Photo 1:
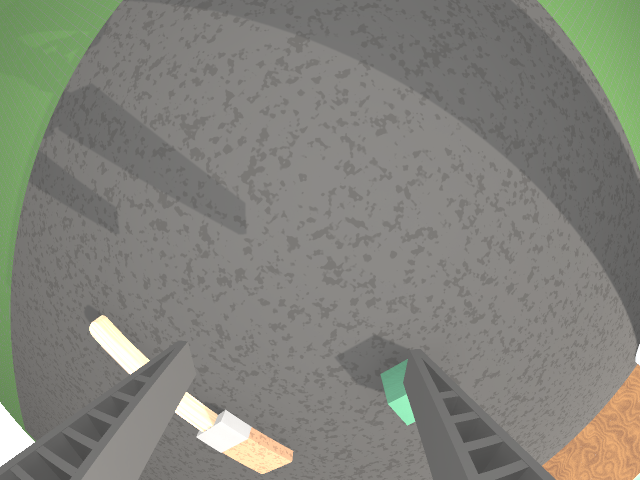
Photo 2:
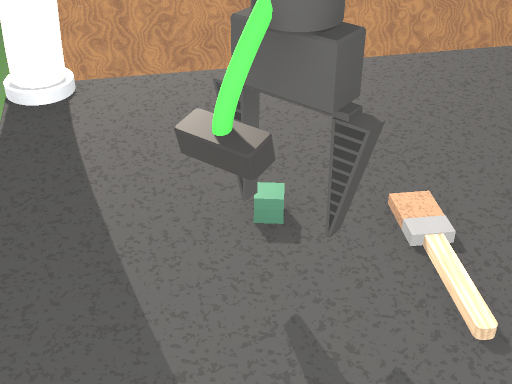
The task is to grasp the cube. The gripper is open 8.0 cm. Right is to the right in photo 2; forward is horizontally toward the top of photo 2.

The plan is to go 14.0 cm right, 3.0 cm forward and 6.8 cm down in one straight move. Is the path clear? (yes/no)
no
